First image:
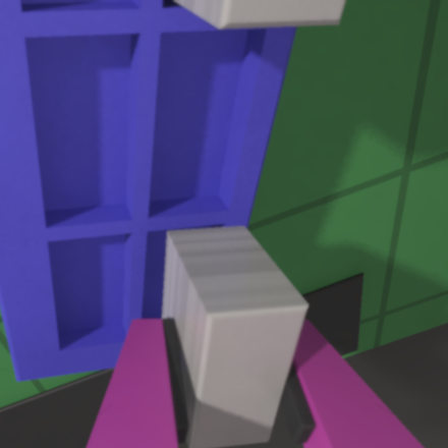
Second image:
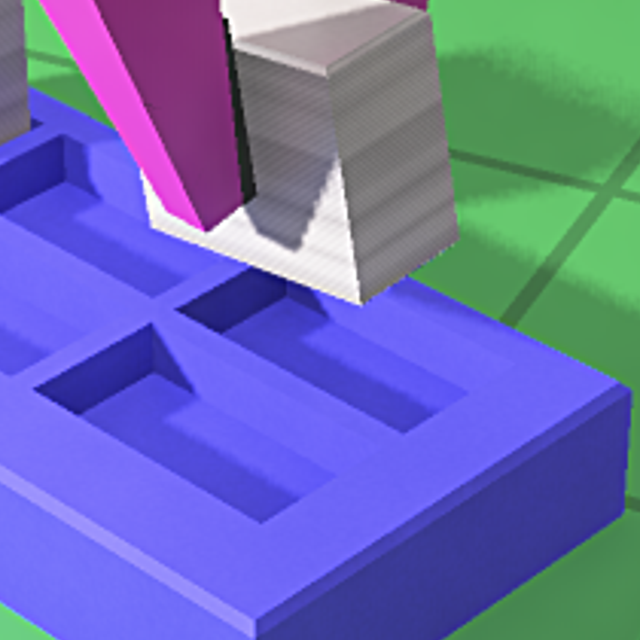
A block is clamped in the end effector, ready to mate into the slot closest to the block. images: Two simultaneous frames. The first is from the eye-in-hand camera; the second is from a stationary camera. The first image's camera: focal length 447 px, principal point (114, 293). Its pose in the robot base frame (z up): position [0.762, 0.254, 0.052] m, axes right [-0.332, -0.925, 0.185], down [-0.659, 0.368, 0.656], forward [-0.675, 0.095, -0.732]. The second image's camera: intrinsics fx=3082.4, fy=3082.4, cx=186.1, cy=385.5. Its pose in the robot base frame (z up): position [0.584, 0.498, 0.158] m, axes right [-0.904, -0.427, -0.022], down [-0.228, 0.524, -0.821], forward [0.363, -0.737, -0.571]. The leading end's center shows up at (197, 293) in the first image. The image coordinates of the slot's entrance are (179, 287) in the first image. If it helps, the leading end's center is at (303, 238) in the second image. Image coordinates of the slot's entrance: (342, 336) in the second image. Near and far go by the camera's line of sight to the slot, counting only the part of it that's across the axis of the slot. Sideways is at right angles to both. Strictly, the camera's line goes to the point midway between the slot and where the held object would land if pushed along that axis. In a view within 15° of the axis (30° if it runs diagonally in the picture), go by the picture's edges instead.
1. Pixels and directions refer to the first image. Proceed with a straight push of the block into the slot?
No. Tilt the block's rear end 8 degrees farther from the camera, pivoting on its leading end. Move the block 3 mm left and 5 mm farther from the camera. Then push it straight in.
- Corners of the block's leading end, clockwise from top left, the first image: (169, 232), (239, 227), (220, 343), (162, 348)
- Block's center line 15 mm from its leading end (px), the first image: (220, 339)
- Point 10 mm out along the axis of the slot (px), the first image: (192, 316)
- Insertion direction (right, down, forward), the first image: [-0.19, -0.66, 0.73]
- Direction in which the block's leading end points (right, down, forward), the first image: [-0.12, -0.56, 0.82]
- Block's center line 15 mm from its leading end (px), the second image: (283, 112)
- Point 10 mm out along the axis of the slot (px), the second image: (342, 256)
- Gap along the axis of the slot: 9 mm
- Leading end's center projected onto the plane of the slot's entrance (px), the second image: (303, 312)
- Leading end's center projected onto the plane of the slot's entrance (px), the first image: (184, 266)
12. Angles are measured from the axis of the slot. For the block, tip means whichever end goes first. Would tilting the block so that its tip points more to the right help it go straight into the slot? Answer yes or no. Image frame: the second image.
no
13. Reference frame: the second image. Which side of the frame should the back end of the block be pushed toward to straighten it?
Right
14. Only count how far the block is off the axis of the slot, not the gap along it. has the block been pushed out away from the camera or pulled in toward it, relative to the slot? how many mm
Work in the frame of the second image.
pushed out away from the camera, 5 mm
